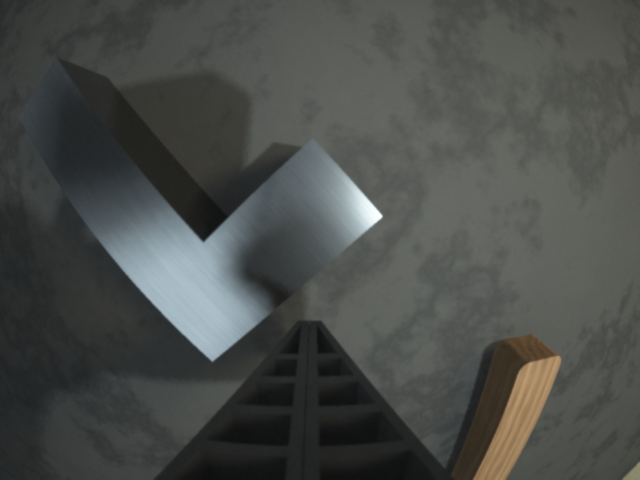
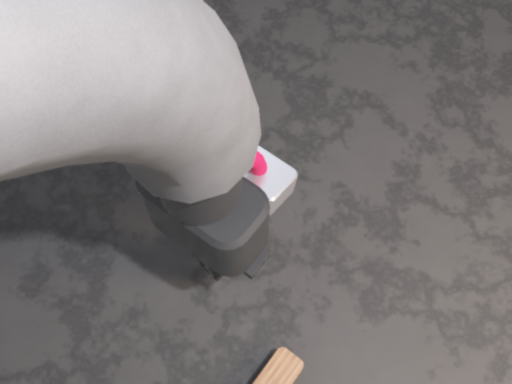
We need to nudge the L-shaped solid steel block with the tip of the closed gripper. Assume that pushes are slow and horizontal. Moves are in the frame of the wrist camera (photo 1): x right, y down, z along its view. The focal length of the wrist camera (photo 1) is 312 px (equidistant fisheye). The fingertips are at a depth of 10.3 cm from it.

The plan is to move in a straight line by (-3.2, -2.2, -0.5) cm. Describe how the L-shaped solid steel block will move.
It slides, and turns clockwise by about 10° (seen from above).

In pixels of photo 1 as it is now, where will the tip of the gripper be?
(210, 273)

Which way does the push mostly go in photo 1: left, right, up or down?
left

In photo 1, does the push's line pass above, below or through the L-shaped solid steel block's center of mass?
Below it
